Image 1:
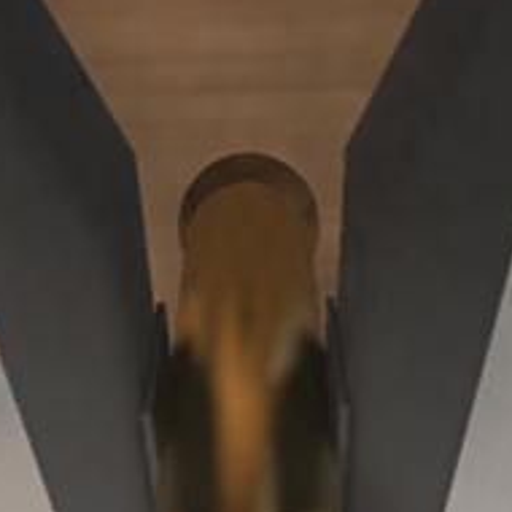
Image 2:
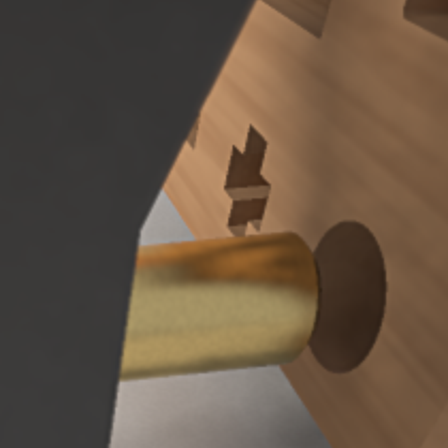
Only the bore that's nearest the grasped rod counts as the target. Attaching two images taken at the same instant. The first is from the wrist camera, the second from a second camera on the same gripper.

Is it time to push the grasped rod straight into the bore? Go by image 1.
Yes. It's lined up and straight, so push it straight in.
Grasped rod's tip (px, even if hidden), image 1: [248, 246]
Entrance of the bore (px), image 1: [248, 230]
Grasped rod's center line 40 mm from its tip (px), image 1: [247, 433]
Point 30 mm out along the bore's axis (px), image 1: [248, 349]
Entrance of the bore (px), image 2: [340, 299]
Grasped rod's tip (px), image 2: [292, 299]
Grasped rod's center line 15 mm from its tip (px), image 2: [177, 310]
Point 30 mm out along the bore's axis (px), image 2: [111, 323]
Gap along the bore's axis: 6.7 mm
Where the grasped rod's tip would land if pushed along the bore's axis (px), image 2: [342, 293]
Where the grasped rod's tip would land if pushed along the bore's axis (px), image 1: [248, 224]
